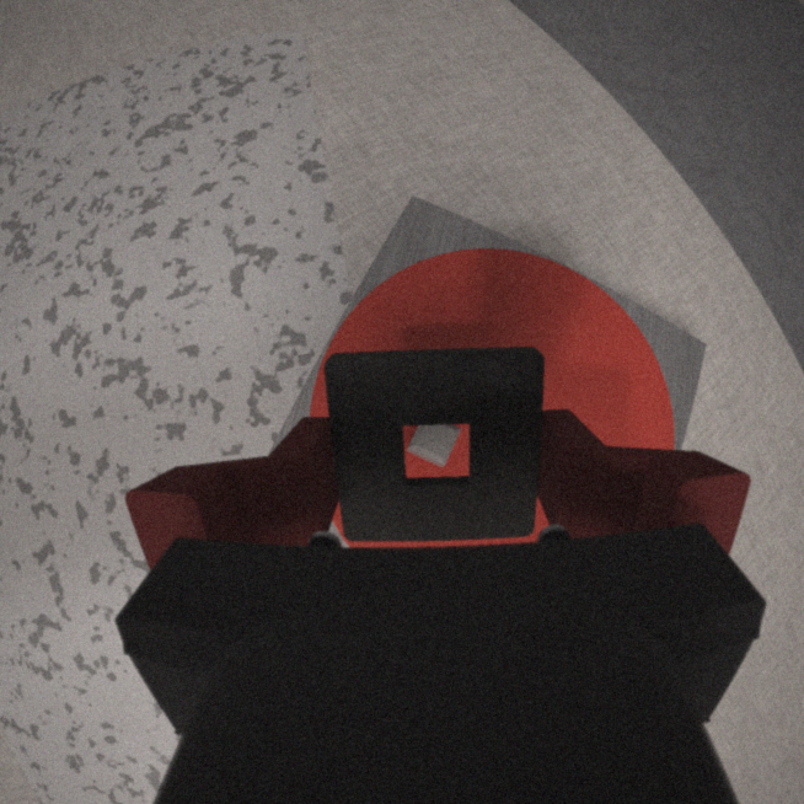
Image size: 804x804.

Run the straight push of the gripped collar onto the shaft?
No. Swing the gripped collar's rear end 5° to the right and 31° toward the top of the picture, pivoting on its leading end. Turn it 28° clockwise, as seen from its rear end. Move the gripped collar 6 mm to the right and 10 mm toward the top of the picture. Then guide it straight on.
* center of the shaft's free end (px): (435, 437)
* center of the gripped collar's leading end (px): (436, 448)
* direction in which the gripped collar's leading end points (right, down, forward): [0.02, -0.29, 0.96]

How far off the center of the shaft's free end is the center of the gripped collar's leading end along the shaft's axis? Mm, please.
Hard to tell when looking along the axis: about 38 to 56 mm. A side view would help.
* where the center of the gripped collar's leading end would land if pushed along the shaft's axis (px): (420, 463)
